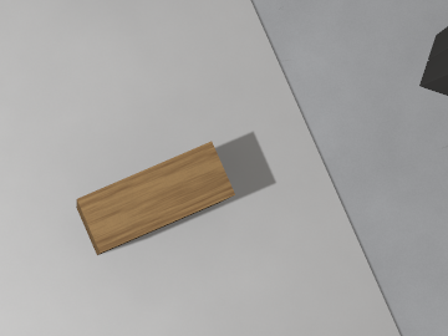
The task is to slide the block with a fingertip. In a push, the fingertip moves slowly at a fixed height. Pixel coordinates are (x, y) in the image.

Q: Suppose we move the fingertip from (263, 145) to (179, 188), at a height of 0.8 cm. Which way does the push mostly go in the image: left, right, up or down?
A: left

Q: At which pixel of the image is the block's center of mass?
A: (151, 201)

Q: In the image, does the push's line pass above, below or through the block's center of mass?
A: Through it

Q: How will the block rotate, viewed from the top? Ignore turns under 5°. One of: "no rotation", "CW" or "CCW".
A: no rotation
